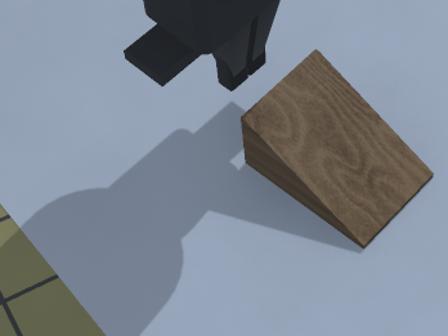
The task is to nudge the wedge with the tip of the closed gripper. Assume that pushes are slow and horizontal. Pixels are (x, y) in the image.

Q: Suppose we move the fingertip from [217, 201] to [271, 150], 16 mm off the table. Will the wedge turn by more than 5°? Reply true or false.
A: true
